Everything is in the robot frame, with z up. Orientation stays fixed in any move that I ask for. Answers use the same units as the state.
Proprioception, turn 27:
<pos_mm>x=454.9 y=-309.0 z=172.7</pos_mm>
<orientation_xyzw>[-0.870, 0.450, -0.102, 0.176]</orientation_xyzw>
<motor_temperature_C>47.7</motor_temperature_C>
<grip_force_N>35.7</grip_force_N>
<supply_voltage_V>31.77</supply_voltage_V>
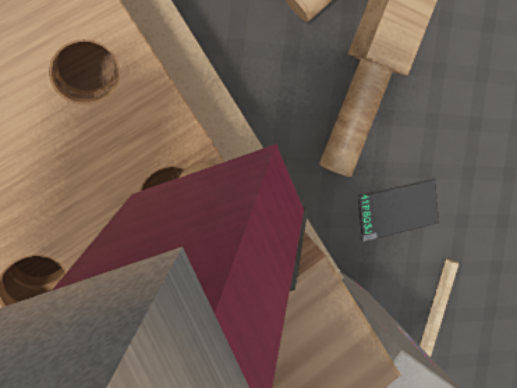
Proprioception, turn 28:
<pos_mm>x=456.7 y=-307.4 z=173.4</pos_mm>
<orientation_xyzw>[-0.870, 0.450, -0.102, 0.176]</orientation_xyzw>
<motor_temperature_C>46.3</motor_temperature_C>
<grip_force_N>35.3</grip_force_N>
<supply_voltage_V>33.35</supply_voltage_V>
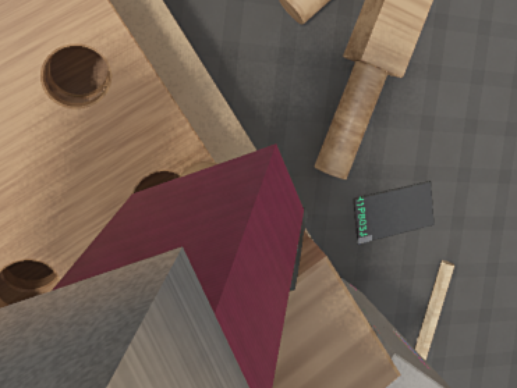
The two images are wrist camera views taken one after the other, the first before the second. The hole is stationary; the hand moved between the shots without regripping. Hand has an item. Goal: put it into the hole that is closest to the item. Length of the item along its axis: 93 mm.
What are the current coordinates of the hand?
x=456.7 y=-307.4 z=173.4
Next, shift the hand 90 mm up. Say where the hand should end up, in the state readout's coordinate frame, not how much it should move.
x=456.7 y=-307.4 z=263.4
